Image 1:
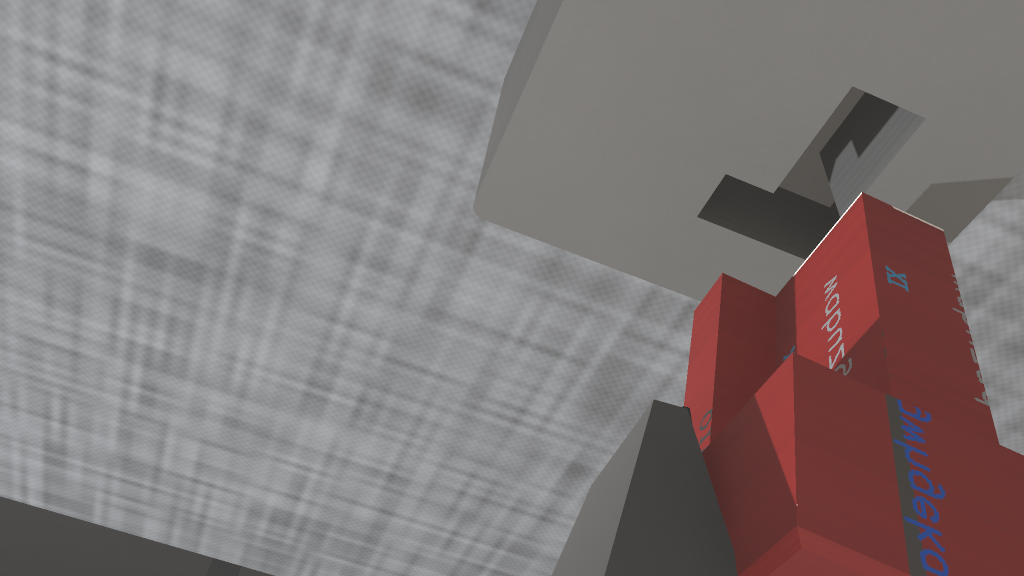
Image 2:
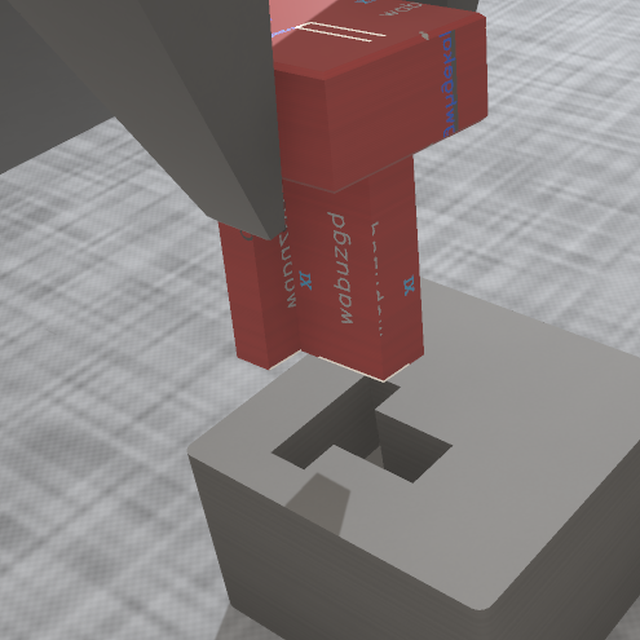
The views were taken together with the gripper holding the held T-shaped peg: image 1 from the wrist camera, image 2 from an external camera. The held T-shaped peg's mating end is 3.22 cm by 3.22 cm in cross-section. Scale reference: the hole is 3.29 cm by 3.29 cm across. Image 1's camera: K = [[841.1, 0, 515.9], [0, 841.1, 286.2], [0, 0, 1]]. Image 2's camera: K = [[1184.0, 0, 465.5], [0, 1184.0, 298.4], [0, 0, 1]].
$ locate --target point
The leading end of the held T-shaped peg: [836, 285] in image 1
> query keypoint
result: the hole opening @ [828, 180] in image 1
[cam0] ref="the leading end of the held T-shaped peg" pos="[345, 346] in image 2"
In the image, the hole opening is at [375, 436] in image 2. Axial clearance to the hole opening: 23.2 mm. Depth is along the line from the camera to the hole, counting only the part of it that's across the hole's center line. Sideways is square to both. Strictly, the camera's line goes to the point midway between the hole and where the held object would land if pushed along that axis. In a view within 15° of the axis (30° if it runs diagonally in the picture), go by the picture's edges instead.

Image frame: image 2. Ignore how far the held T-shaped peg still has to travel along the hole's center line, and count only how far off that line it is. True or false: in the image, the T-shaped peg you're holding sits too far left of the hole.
True
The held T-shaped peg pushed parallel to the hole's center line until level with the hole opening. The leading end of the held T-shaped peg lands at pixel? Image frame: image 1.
[812, 200]
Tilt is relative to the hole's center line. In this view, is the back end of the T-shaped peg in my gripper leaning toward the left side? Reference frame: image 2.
No
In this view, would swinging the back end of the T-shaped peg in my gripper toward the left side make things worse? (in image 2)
No
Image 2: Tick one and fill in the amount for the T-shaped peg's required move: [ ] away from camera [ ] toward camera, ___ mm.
Toward camera, 4 mm
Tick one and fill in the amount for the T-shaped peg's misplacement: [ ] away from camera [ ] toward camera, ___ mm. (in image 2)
Away from camera, 4 mm
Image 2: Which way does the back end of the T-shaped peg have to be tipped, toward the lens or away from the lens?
Toward the lens
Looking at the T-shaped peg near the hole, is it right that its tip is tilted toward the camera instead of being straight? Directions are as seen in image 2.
Yes
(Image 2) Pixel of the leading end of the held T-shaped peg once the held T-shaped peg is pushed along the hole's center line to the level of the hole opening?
[359, 428]
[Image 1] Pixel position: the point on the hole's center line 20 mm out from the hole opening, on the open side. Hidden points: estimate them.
[851, 251]
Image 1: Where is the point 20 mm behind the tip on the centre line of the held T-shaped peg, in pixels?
[844, 376]
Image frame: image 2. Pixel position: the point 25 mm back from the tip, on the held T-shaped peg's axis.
[335, 239]
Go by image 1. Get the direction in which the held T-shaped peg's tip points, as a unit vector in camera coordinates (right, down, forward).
[0.23, -0.62, 0.75]
